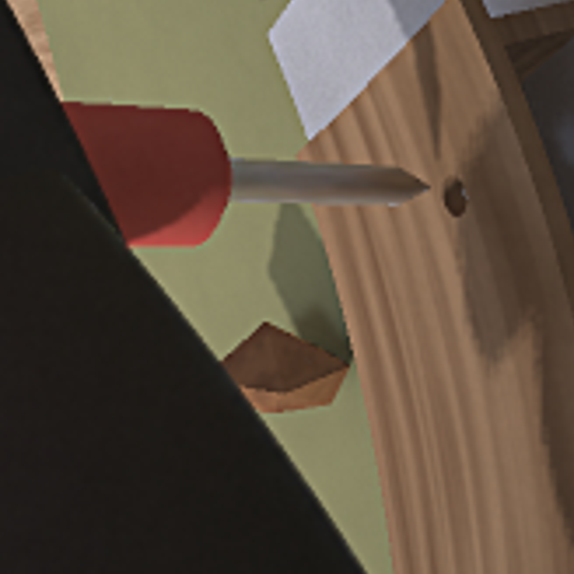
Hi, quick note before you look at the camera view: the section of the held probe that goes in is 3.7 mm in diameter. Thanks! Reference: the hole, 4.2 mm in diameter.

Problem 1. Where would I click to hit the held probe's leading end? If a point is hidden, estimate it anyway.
[428, 187]
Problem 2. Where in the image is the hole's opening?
[454, 195]
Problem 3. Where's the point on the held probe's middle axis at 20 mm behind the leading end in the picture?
[298, 182]
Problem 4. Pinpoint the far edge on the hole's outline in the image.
[443, 199]
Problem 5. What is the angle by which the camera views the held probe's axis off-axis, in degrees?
39
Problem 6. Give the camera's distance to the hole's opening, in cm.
10.6 cm
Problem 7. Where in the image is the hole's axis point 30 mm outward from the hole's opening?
[216, 263]
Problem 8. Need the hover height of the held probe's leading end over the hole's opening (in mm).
2
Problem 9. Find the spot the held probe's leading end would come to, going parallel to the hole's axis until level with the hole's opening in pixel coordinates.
[442, 183]
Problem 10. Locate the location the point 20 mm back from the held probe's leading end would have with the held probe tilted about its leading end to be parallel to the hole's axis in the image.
[276, 230]
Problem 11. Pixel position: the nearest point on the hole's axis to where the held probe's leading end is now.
[440, 200]
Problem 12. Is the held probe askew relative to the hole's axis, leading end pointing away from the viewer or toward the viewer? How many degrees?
14° away
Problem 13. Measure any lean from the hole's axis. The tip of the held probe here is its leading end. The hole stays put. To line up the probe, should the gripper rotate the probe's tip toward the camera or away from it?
Rotate the tip 14° toward the camera.
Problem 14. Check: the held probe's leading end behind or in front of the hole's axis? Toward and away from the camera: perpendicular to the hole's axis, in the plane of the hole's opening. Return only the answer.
Behind
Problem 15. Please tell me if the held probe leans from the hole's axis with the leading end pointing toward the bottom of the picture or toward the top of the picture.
Down
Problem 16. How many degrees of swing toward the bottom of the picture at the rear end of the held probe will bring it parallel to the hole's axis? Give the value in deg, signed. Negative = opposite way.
10
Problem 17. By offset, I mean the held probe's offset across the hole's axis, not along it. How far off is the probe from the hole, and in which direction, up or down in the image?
2 mm up
